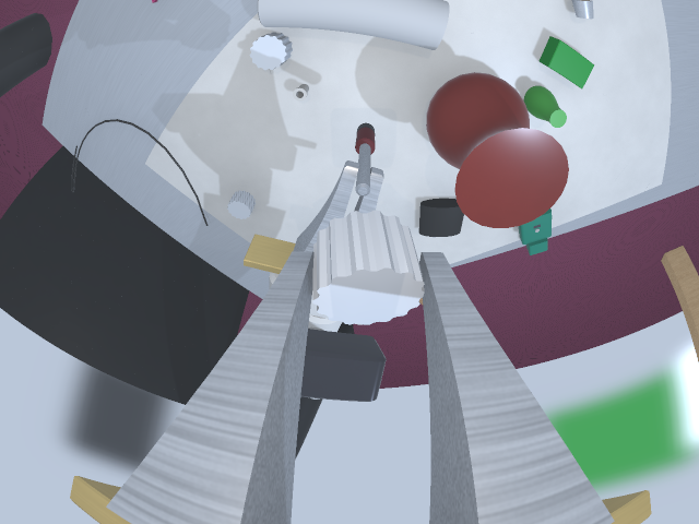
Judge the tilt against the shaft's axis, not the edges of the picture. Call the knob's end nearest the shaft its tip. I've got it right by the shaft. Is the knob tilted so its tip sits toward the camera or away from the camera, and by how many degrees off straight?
Tip toward the camera, 9°

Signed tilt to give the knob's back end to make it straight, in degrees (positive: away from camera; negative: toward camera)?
-9°

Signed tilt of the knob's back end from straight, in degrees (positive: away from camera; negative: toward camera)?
+9°

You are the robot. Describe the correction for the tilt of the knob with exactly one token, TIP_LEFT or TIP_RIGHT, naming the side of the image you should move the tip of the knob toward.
TIP_RIGHT

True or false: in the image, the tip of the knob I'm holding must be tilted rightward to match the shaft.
True

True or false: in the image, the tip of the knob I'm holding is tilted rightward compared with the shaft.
False

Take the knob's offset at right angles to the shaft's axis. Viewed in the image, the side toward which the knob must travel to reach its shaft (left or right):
Left
